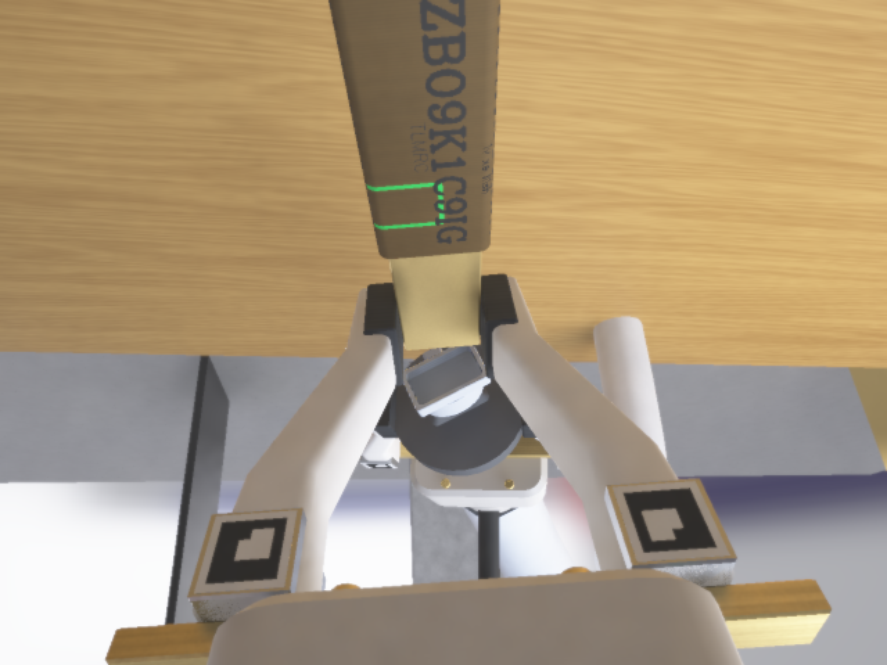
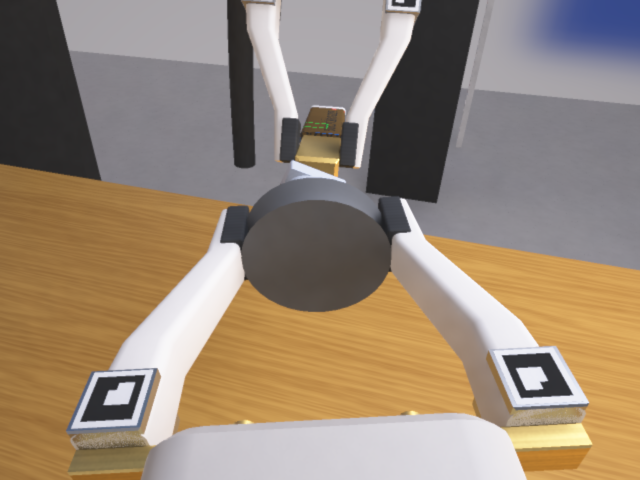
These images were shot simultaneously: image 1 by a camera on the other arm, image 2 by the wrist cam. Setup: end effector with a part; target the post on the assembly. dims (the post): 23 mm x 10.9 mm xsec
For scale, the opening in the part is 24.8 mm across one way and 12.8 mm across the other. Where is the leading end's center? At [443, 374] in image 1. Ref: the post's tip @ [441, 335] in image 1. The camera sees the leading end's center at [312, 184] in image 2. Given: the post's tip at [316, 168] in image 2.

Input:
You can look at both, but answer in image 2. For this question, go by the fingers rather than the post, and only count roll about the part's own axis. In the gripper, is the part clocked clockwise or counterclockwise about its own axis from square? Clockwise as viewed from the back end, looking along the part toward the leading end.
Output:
Clockwise

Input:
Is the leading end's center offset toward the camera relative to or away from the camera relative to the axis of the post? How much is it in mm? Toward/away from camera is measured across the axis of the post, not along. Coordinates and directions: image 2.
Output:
0 mm

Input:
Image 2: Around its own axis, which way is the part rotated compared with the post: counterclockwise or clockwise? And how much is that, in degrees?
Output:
21 degrees clockwise

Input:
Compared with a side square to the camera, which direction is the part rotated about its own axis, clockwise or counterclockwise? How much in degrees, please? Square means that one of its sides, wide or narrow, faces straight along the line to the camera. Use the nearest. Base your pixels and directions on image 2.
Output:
27 degrees clockwise

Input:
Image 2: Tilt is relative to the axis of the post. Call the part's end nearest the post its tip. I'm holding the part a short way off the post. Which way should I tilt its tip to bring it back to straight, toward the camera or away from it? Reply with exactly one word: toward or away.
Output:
away

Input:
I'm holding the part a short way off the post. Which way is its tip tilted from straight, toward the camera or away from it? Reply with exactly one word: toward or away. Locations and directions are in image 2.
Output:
toward

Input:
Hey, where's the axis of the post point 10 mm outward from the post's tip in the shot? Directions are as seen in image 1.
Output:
[442, 351]

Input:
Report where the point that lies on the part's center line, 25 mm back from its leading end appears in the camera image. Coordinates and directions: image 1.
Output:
[452, 393]

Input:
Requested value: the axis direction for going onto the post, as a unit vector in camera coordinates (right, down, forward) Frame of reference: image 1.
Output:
[-0.06, -0.53, -0.85]

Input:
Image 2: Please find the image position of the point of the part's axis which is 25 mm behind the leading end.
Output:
[314, 214]

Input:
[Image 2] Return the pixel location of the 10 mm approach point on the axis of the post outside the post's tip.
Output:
[314, 174]

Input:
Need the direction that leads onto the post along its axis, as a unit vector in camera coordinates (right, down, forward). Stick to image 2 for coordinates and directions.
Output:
[0.08, -0.46, 0.89]

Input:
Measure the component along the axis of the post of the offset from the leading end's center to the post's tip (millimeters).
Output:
25

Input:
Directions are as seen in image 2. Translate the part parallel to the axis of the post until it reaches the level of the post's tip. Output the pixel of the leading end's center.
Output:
[315, 167]

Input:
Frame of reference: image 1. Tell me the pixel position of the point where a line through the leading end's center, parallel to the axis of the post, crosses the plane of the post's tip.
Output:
[440, 337]

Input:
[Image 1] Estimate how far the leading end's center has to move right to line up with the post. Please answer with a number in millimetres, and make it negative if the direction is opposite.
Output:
0
